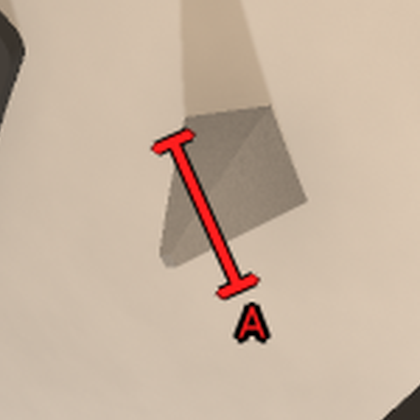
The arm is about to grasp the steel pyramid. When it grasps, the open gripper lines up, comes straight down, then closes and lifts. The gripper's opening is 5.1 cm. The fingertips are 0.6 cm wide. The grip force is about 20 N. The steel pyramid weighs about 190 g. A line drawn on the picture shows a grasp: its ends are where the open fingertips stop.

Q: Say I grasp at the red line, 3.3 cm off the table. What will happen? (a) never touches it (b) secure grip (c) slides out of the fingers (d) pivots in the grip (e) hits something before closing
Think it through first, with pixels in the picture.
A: Open fingertips: [173, 141] and [237, 286]
Way in: clear.
The fingers overlap it by 1.7 cm from their tips.
Width at the pads: 1.4 cm
Once gripped, the pads press on it about 15° from head-on.
Weight: about 190 g
Center of mass: [225, 184], 0.4 cm horizontally from the middle of where it's gripped
The pads can hold that.
Answer: b
